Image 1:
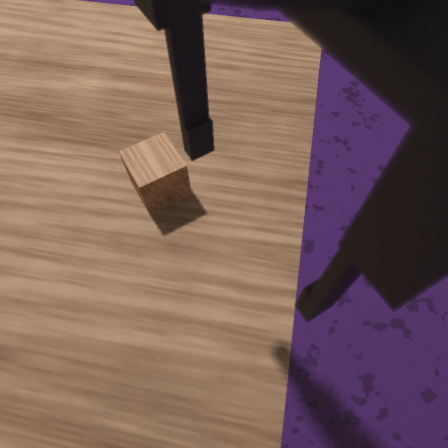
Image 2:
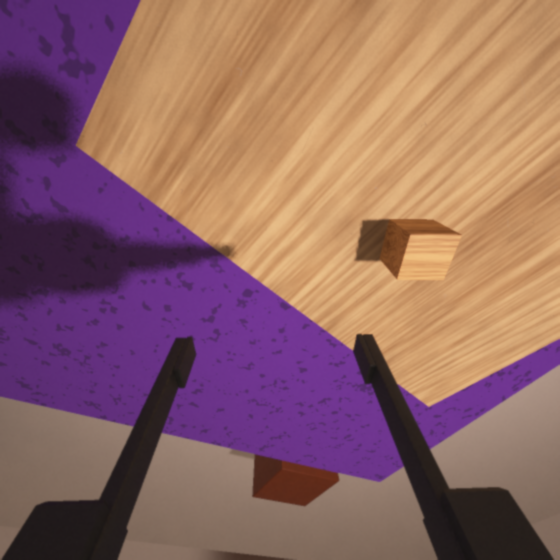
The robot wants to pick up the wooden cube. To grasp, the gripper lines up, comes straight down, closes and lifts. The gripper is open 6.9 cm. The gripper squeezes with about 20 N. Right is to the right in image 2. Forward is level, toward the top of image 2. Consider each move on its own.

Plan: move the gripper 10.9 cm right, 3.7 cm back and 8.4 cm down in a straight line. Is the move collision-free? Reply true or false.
true

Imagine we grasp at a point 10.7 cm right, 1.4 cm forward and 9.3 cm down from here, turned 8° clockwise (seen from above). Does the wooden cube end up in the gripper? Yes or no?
Yes

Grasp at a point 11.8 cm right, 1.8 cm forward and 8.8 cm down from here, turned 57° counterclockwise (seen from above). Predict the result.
A finger hits the wooden cube on the way in.

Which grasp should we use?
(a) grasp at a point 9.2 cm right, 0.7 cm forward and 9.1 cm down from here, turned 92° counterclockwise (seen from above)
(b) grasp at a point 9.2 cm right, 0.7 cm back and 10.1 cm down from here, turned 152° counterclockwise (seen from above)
(a)

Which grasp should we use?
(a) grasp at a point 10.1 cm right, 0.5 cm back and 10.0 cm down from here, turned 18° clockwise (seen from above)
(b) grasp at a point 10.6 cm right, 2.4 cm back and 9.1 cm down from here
(a)
